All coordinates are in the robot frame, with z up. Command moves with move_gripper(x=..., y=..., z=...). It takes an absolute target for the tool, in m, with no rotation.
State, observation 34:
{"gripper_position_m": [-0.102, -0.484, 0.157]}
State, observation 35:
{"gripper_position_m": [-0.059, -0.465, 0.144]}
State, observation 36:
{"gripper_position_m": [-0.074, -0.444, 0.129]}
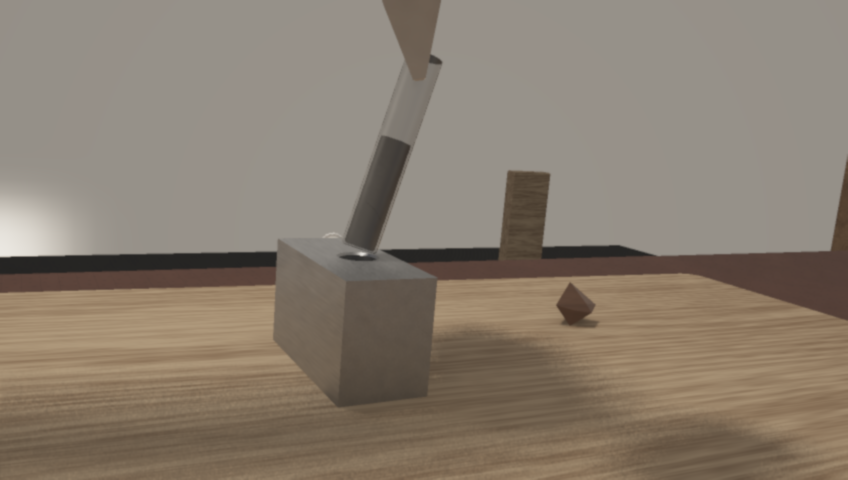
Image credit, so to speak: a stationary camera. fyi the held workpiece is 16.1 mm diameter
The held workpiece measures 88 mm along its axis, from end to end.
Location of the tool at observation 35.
[-0.059, -0.465, 0.144]

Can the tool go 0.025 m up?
move_gripper(x=-0.074, y=-0.444, z=0.154)
